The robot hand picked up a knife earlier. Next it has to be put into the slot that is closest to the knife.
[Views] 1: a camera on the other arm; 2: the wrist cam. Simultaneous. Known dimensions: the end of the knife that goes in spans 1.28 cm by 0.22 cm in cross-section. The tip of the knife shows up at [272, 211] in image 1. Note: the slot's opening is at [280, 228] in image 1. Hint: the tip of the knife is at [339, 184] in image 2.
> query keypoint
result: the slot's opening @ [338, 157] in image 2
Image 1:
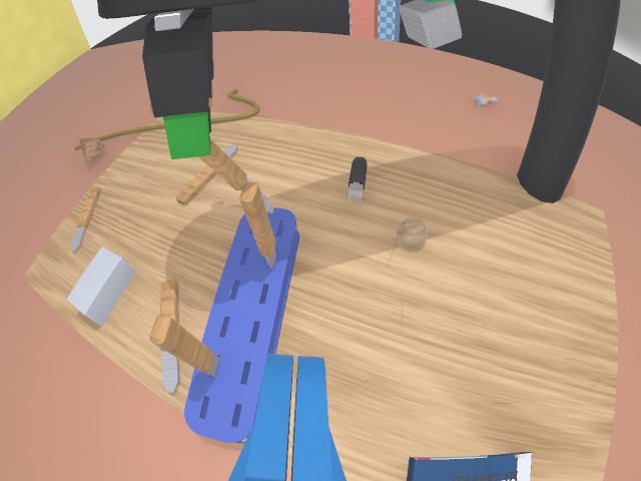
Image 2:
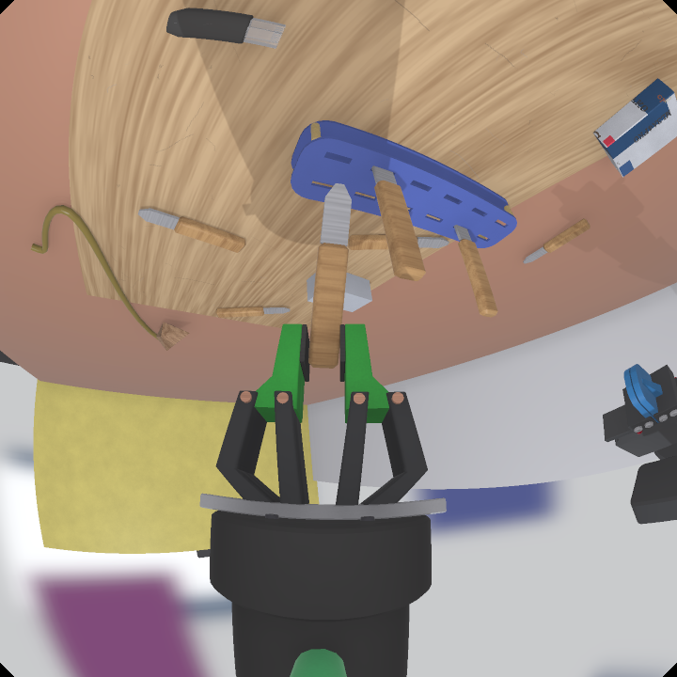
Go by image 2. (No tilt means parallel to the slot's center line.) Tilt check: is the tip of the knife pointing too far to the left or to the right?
right
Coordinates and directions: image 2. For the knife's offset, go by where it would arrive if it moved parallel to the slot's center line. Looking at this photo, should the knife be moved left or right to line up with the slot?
It should be moved right.
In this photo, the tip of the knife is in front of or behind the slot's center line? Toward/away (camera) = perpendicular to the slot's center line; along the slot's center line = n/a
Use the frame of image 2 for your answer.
behind
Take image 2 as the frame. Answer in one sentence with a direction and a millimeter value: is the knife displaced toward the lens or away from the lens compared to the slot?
It is displaced 2.2 mm away from the lens.
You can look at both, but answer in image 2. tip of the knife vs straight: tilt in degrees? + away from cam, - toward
-25.7°
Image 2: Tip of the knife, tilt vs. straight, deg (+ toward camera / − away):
25.7°
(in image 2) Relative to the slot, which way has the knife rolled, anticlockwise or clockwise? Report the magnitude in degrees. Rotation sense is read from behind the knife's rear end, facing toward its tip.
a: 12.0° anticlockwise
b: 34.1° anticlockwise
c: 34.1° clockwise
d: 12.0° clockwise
a
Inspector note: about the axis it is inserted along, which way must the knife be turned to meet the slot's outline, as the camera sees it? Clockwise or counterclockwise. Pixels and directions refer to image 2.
clockwise
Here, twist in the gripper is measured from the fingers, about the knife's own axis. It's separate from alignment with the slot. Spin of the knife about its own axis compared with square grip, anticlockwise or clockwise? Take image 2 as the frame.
clockwise
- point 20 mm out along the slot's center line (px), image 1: [275, 211]
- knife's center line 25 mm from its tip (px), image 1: [249, 189]
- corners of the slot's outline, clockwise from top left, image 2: [326, 151], [352, 158], [349, 164], [324, 157]
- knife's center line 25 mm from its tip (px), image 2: [335, 231]
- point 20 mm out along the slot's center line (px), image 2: [341, 180]
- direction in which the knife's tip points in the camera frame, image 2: [0.09, -0.99, -0.13]
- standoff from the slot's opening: 19.9 mm
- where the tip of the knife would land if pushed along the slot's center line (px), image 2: [336, 161]
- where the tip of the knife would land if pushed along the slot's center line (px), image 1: [277, 228]
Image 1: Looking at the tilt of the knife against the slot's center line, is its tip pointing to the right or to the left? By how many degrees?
26.0° right
